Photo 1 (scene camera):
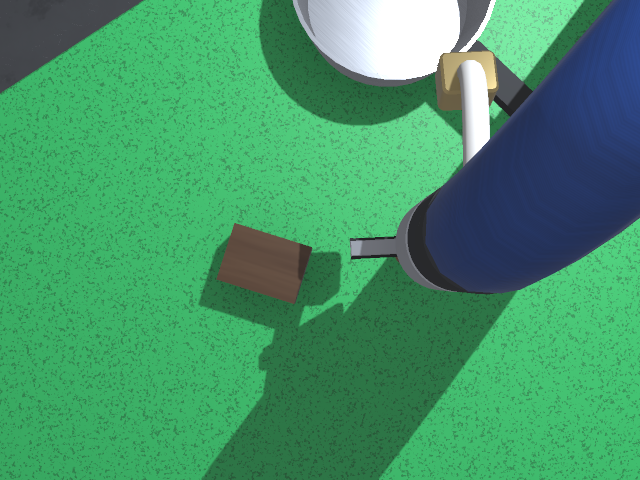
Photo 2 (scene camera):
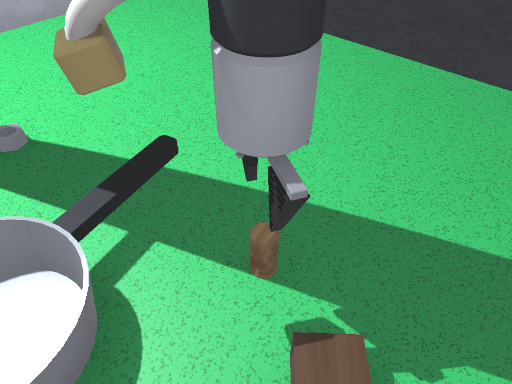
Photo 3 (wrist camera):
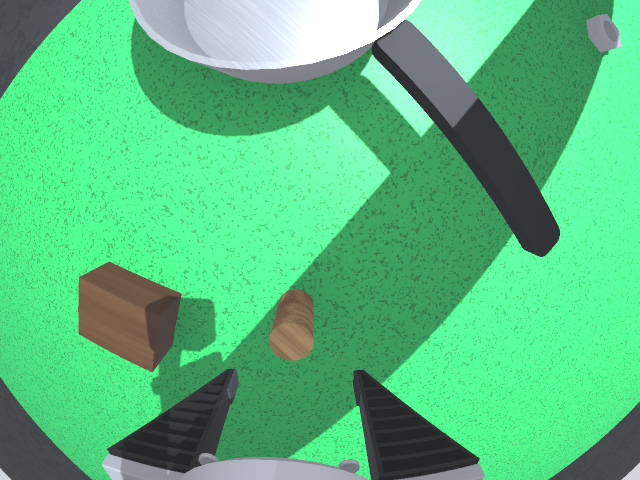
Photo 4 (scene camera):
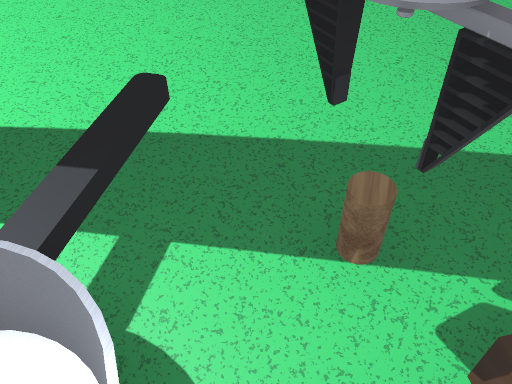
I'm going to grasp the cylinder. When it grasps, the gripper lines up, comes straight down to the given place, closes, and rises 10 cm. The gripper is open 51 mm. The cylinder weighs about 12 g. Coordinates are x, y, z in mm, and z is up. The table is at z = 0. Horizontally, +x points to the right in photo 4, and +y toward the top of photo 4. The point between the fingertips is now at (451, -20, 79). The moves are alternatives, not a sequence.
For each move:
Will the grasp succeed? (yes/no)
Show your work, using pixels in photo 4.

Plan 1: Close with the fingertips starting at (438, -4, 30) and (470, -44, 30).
Open fingertips: (331, 185) and (408, 244)
Their height above the table: 30 mm
Way in: clear.
The fingers overlap it by 16 mm from their tips.
Width at the pads: 23 mm
Once gripped, the pads press on it head-on.
Weight: about 12 g
Center of mass: (364, 219), 1 mm horizontally from the middle of where it's gripped
The pads can hold that.
Answer: yes

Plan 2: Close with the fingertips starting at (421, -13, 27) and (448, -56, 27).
Open fingertips: (300, 202) and (365, 269)
Their height above the table: 27 mm
Way in: clear.
Between the pads: nothing. They close 7 mm to the side of it.
Answer: no

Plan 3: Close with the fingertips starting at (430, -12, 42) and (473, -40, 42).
Open fingertips: (320, 180) and (418, 220)
Their height above the table: 42 mm
Way in: clear.
The fingers overlap it by 5 mm from their tips.
Width at the pads: 23 mm
Once gripped, the pads press on it head-on.
Weight: about 12 g
Center of mass: (364, 219), 4 mm horizontally from the middle of where it's gripped
The pads can hold that.
Answer: yes

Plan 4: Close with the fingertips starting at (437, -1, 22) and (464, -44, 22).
Open fingertips: (326, 192) and (392, 254)
Their height above the table: 22 mm
Way in: clear.
The fingers overlap it by 25 mm from their tips.
Width at the pads: 23 mm
Once gripped, the pads press on it head-on.
Weight: about 12 g
Center of mass: (364, 219), 3 mm horizontally from the middle of where it's gripped
The pads can hold that.
Answer: yes

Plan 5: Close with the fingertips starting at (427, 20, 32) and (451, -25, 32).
Open fingertips: (308, 155) and (363, 212)
Their height above the table: 32 mm
Way in: a finger hits the cylinder at (361, 195).
Answer: no

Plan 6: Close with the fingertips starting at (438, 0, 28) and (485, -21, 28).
Open fingertips: (330, 183) and (425, 210)
Their height above the table: 28 mm
Way in: clear.
The fingers overlap it by 19 mm from their tips.
They only catch its edge, so the first finger pushes it aside.
Answer: no
